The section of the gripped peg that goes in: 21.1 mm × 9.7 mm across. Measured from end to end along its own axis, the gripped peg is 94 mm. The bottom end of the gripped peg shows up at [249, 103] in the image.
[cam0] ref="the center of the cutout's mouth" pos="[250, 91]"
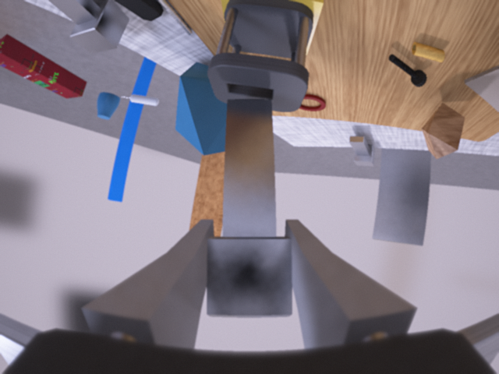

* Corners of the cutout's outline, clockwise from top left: [226, 83], [273, 89], [271, 99], [229, 93]
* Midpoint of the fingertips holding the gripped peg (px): [249, 235]
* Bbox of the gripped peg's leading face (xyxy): [229, 99, 269, 108]
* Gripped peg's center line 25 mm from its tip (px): [249, 149]
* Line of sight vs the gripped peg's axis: 55 degrees
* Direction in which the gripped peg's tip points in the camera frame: [0.00, -0.96, 0.29]
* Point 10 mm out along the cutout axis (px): [246, 109]
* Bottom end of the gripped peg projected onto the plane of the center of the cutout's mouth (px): [251, 92]

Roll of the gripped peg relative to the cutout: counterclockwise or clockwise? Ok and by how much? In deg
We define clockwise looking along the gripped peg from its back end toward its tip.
0 degrees

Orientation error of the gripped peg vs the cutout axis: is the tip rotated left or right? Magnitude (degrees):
8 degrees left

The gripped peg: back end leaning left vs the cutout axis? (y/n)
No

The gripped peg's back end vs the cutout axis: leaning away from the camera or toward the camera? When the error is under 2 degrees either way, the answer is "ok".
Toward

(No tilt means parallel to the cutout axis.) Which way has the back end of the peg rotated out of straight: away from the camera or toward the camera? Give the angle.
Toward the camera, 13°

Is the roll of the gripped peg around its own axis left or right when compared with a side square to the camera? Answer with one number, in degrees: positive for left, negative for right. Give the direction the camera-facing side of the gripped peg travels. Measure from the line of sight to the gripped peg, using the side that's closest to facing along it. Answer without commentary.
0
